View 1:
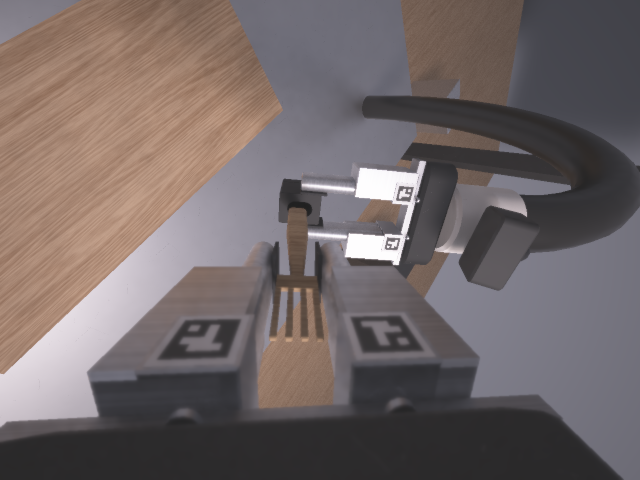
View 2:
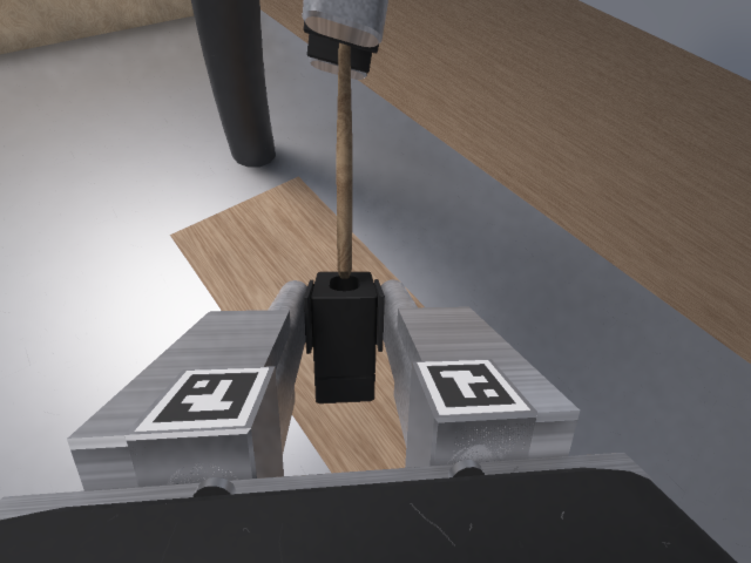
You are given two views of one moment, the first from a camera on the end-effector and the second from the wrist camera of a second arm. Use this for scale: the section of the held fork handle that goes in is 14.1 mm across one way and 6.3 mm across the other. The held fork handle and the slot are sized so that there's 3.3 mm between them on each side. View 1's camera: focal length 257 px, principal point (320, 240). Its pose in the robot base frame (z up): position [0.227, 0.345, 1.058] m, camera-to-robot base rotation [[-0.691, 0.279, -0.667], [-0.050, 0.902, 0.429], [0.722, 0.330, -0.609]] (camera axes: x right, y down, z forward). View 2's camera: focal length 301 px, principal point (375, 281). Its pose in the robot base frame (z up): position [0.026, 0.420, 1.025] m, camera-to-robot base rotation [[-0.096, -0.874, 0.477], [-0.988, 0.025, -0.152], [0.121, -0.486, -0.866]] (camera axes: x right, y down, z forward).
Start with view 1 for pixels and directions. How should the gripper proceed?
It's lined up and straight, so slide it straight in.
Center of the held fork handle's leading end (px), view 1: (297, 210)
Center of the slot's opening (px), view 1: (299, 209)
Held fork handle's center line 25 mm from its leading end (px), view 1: (297, 221)
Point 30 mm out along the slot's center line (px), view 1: (300, 222)
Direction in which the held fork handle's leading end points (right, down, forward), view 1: [-0.08, -0.43, 0.90]
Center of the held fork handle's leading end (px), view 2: (344, 275)
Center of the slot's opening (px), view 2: (344, 282)
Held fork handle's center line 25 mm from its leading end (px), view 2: (344, 218)
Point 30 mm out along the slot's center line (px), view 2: (344, 213)
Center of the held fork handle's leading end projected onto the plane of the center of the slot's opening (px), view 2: (344, 281)
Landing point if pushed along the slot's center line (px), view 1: (297, 209)

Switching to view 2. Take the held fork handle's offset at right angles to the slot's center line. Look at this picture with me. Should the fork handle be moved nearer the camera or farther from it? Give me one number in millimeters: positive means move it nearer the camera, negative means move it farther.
+1.8 mm

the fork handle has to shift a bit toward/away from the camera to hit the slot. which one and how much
toward, 1.8 mm
